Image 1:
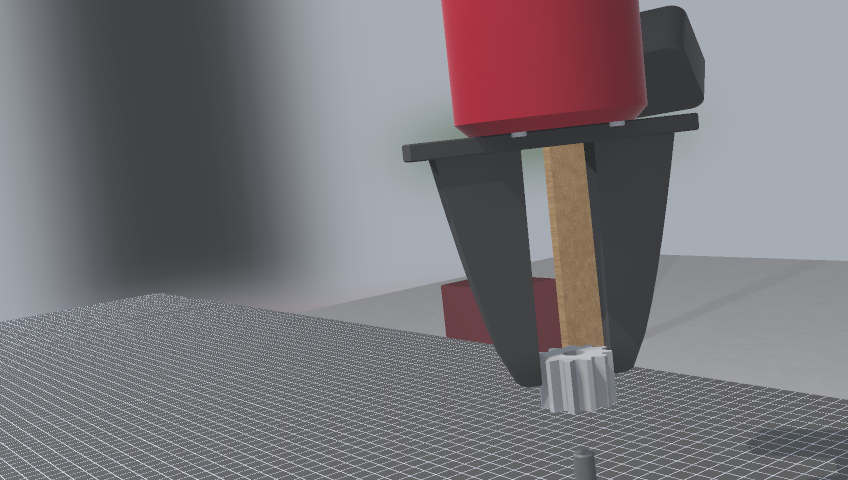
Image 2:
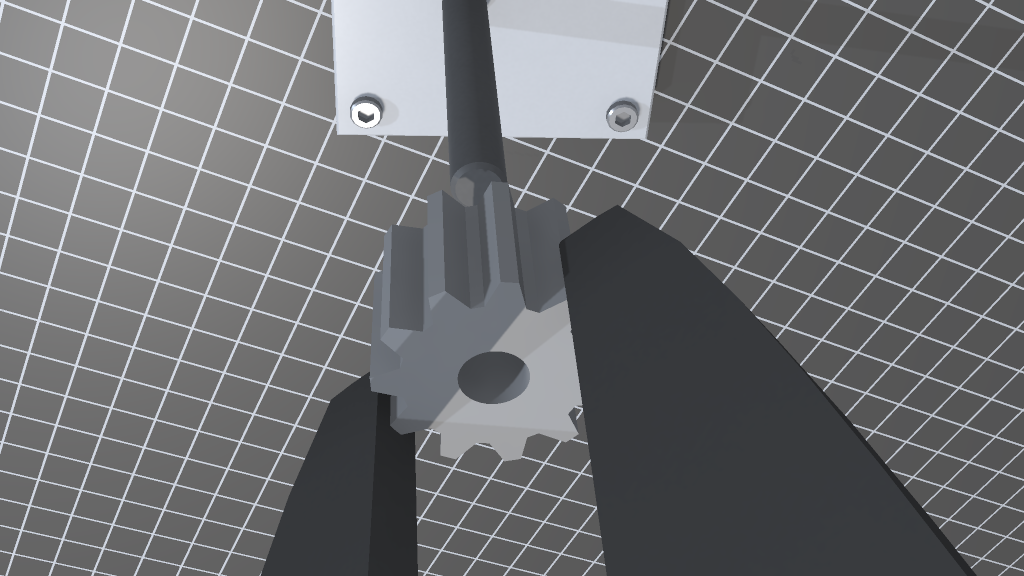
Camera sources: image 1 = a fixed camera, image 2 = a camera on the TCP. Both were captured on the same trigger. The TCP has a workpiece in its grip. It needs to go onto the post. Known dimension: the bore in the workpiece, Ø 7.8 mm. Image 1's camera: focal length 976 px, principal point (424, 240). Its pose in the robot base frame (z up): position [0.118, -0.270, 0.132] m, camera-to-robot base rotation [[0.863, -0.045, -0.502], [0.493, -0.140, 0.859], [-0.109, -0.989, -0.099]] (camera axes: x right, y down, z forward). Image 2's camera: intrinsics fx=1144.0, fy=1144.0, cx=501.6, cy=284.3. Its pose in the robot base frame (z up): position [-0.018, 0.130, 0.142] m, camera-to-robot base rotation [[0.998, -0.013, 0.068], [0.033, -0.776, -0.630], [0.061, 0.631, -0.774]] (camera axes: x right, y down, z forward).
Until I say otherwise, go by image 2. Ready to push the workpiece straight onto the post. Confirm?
Yes. It's lined up and straight, so push it straight on.
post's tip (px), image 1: (583, 452)
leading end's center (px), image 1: (578, 403)
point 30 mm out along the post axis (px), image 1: (575, 369)
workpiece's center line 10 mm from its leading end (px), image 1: (576, 375)
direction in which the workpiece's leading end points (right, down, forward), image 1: [0.11, 0.99, 0.10]
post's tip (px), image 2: (479, 188)
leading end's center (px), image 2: (486, 273)
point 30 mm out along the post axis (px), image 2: (491, 340)
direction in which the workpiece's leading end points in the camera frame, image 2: [-0.06, -0.63, 0.78]
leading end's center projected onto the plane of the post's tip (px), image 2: (479, 189)
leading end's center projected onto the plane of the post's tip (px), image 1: (583, 452)
